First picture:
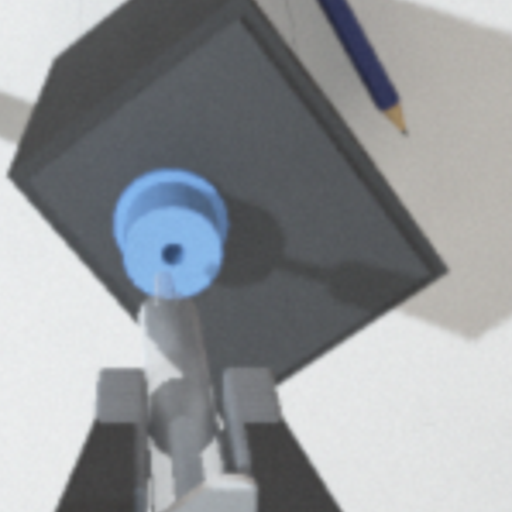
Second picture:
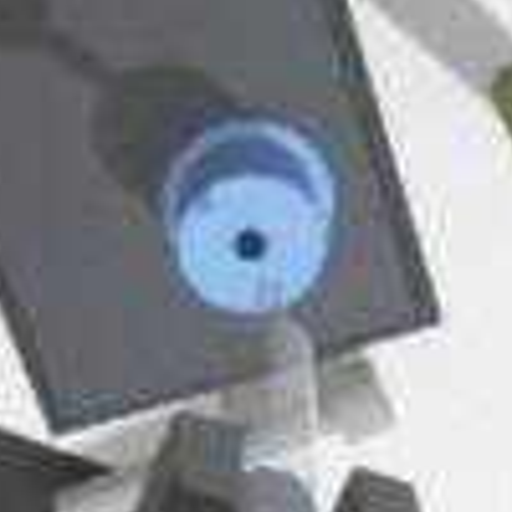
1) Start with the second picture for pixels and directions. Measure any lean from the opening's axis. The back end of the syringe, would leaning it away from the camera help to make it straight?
No
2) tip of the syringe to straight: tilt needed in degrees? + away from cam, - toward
+2°
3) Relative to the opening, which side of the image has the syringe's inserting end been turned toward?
Right
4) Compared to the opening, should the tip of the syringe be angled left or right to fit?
Left.
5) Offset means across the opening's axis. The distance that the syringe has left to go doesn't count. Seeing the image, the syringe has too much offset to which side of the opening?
The right
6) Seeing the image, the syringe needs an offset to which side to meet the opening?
The left
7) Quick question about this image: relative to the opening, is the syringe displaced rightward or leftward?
It's displaced rightward.
